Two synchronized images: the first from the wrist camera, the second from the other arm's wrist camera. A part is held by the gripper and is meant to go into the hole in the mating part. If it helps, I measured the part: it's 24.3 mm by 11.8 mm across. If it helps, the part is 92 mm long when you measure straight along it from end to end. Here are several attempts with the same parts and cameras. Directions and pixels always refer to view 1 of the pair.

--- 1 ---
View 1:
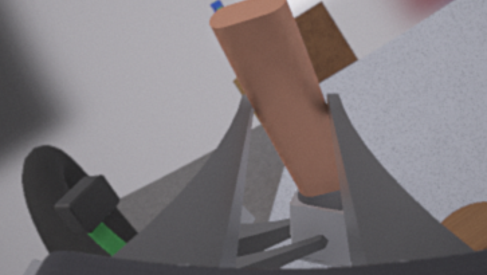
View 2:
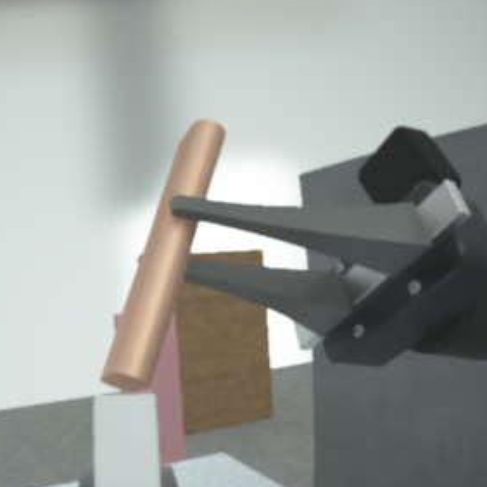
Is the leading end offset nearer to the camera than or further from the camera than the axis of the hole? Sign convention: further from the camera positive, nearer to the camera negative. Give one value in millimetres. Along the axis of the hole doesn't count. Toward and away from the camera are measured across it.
0.1
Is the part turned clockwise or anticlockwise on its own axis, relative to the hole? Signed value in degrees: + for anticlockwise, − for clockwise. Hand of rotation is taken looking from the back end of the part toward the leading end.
19
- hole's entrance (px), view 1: [325, 197]

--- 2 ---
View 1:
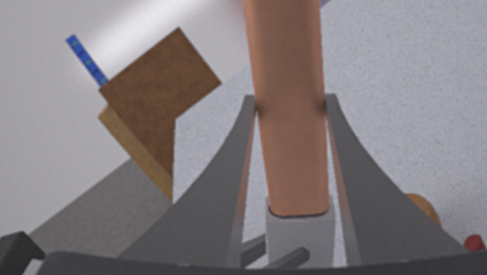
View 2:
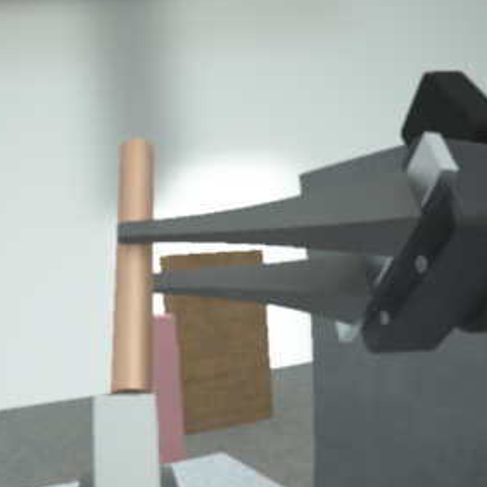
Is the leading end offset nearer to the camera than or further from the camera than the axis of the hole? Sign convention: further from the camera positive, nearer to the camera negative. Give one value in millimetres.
-2.2
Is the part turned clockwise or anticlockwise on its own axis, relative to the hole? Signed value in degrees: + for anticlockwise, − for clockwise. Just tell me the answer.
-2
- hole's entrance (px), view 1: [299, 207]

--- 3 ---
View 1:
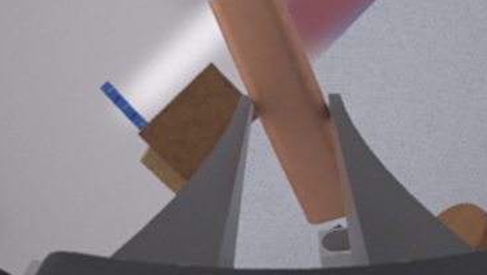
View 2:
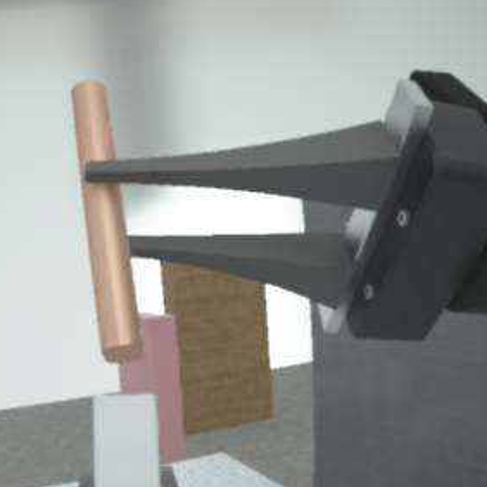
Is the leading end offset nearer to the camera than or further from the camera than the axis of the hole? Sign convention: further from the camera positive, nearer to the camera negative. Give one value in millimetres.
-0.3
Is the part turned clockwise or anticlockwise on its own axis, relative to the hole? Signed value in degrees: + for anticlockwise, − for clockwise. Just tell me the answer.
-5
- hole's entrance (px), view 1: [353, 238]

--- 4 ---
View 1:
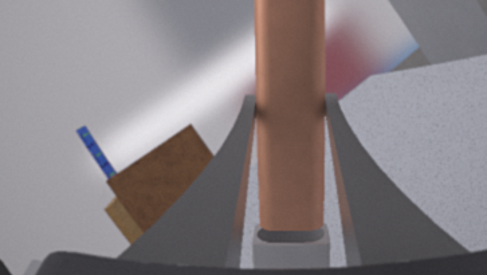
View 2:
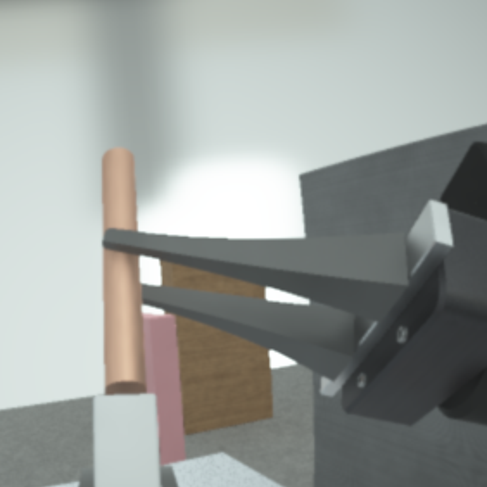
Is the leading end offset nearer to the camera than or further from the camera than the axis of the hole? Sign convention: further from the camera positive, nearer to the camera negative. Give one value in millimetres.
-0.3
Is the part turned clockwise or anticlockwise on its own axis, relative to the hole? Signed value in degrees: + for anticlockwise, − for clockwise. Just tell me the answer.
0
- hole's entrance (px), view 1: [290, 233]

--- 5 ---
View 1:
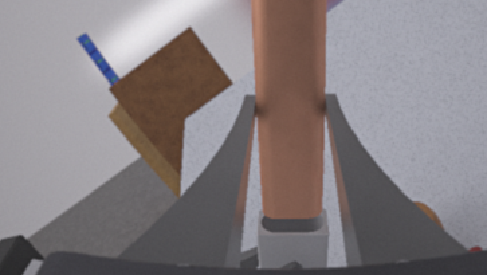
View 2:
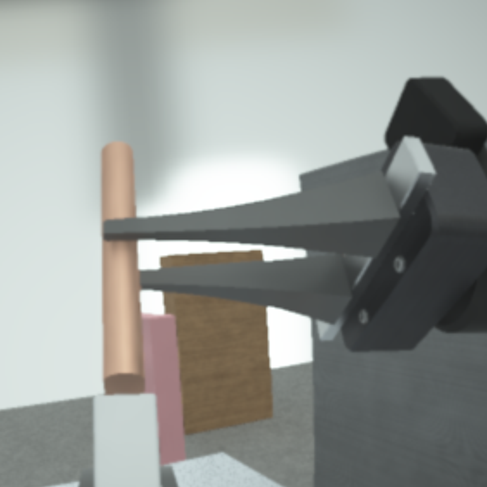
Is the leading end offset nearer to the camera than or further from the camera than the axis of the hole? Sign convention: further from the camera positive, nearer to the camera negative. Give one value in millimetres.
0.0
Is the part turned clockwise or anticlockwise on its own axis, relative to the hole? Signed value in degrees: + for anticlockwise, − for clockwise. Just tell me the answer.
0
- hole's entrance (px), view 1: [292, 221]
